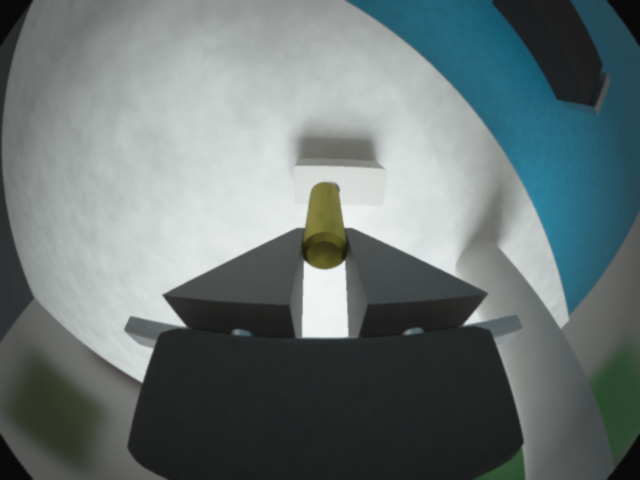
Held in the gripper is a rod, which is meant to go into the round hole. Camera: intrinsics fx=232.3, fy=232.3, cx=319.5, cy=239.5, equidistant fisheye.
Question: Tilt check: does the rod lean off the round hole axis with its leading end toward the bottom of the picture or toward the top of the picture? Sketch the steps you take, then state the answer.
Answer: Leading end at (324, 194)
50 mm back along its center line: (324, 250)
If it were straight, that would be at (328, 245)
The difference has a component of 4.7 px toward the bottom of the picture
At about 2.63 px/mm, that's 4.7 / 2.63 = 1.8 mm
Its rear end leans asin(1.8 / 50) = 2° that way, so its leading end points toward the top of the picture
So: up
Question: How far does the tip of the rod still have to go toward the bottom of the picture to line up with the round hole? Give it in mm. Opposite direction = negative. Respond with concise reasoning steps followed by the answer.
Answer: Leading end at (324, 194), round hole at (330, 190)
Gap along the axis ≈ 83.3 mm
Pushed straight in, it lands at (322, 162)
Its miss has a component of 27.9 px toward the top of the picture
Scale that way ≈ 1.11 px/mm
Offset = 27.9 / 1.11 = 25.1 mm
So: +25.1
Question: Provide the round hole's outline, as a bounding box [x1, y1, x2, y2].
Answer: [320, 181, 339, 199]
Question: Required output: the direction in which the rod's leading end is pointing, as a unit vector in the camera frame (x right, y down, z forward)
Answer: [0.02, -0.54, 0.84]
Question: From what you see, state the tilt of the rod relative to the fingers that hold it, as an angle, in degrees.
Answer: 8 deg
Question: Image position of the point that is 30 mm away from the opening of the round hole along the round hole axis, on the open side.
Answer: (332, 202)
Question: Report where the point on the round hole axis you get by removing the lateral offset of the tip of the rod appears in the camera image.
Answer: (337, 236)
